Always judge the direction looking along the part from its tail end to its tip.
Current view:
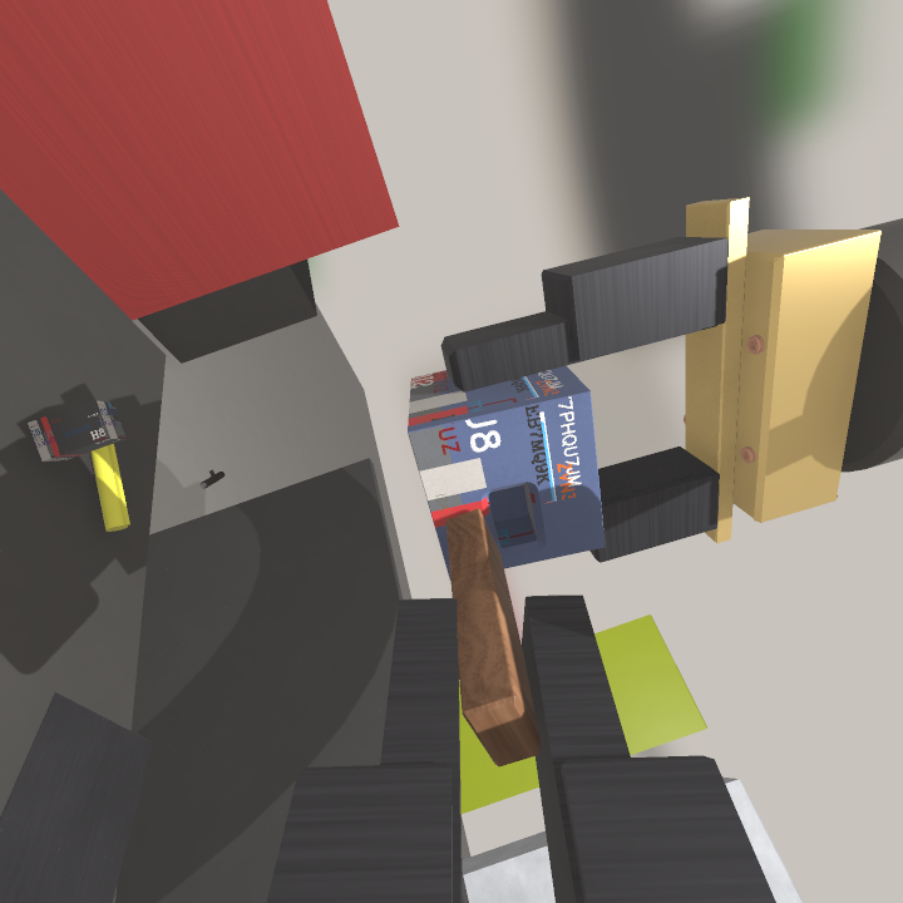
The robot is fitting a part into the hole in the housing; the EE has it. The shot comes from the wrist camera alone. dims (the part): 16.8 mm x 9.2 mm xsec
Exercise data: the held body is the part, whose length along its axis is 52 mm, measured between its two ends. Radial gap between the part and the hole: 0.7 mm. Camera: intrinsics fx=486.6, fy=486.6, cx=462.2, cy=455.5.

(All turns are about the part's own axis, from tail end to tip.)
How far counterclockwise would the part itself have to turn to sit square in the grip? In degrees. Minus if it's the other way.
-20
